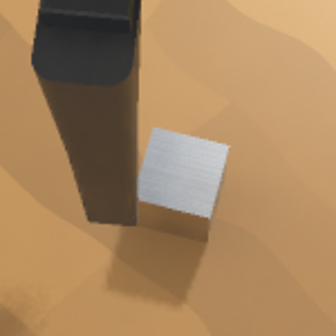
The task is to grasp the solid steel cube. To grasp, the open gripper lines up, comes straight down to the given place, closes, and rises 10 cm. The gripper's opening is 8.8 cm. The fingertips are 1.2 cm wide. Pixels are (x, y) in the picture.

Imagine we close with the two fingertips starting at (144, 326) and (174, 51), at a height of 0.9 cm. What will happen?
It's held firmly, and lifts cleanly.
